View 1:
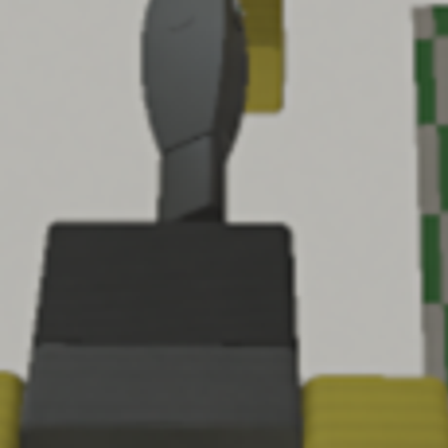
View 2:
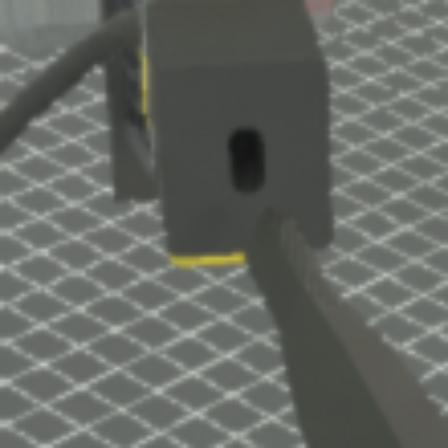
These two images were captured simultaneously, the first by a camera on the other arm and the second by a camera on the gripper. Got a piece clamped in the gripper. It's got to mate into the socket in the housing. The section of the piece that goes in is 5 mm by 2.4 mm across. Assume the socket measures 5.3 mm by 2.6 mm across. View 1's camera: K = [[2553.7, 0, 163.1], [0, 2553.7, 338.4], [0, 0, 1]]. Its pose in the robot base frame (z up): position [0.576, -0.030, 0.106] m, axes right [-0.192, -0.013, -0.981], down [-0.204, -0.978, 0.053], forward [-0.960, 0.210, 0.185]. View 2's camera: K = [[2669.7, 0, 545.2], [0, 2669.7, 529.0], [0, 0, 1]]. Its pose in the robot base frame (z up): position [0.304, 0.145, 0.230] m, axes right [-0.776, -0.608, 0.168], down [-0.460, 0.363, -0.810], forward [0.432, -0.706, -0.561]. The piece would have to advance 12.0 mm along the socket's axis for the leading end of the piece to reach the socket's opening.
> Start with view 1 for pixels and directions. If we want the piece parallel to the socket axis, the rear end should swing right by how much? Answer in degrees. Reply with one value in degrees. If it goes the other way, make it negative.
0

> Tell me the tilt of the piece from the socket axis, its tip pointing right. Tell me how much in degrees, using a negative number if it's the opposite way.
0

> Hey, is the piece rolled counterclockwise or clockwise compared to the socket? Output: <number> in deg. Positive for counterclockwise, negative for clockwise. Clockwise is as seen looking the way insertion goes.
-25

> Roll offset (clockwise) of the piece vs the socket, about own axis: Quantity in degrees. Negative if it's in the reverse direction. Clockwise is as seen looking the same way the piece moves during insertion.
25

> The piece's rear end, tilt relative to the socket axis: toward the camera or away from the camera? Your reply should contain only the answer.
away
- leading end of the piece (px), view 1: [191, 229]
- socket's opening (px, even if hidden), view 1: [169, 311]
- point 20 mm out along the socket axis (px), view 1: [175, 172]
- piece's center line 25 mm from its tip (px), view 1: [193, 111]
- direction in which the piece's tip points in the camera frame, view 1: [-0.02, 0.40, -0.92]
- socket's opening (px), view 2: [247, 160]
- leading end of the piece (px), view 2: [267, 238]
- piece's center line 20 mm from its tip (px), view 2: [329, 354]
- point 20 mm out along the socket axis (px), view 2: [273, 268]
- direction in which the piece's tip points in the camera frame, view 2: [-0.29, -0.47, 0.83]
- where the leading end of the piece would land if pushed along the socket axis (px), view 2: [251, 175]
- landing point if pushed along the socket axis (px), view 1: [189, 315]

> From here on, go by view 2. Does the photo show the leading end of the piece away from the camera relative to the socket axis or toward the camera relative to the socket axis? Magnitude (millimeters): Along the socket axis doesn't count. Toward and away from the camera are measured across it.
1.3 mm away
